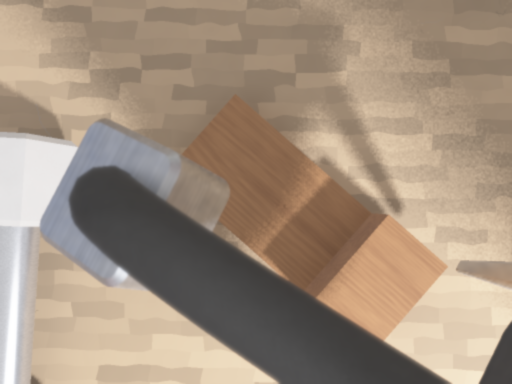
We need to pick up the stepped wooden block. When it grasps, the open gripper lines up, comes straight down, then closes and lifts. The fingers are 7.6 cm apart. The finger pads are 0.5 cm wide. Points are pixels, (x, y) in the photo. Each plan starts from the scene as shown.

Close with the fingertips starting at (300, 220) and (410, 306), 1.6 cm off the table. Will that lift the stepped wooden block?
Yes

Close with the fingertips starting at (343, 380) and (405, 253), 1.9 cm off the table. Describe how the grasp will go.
A finger hits the stepped wooden block on the way in.

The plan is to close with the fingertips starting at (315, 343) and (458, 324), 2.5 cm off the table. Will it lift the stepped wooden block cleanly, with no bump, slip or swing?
No.

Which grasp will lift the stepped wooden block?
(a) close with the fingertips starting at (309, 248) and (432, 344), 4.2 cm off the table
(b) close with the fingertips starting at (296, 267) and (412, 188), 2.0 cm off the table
(a)

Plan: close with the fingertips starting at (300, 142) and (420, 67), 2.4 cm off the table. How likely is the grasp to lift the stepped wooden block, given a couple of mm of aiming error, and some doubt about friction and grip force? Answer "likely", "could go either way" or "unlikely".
unlikely

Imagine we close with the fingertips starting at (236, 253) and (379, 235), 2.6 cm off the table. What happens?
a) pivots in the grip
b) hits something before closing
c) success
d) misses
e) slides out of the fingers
b

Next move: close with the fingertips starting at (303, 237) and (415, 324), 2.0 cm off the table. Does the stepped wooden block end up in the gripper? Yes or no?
Yes

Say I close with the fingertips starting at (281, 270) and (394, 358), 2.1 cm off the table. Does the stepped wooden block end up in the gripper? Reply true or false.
true
